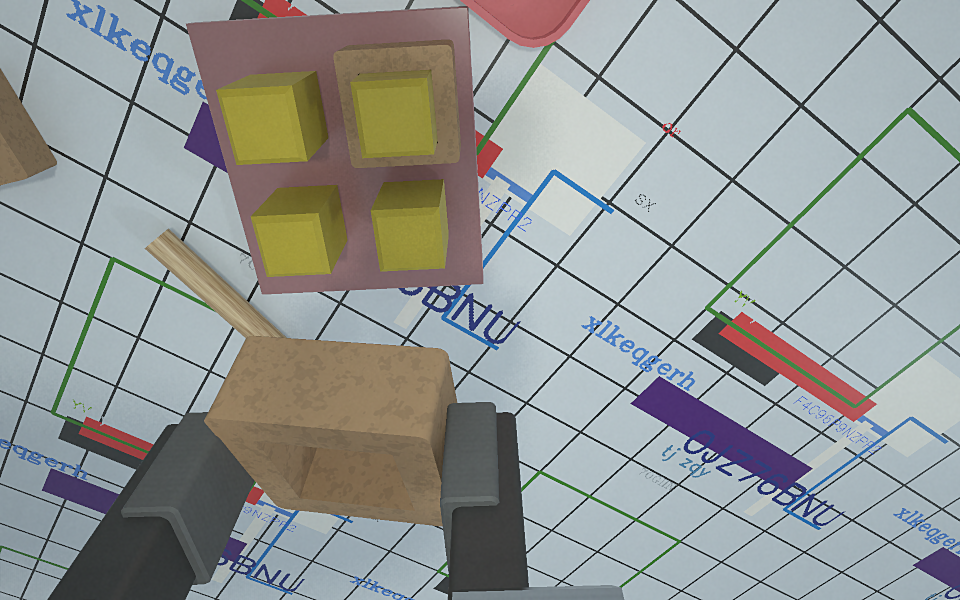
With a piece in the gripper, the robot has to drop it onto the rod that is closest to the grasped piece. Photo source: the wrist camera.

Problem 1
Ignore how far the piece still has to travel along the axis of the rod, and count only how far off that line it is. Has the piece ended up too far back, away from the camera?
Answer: No
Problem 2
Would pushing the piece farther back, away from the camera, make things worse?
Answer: No
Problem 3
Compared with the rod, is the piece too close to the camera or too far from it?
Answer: Too close
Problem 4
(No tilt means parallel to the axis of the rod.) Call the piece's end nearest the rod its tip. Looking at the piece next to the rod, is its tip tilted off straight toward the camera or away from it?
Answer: Its tip is tilted off toward the camera.
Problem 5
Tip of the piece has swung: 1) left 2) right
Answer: 2
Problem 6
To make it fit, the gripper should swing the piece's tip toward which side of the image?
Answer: Left
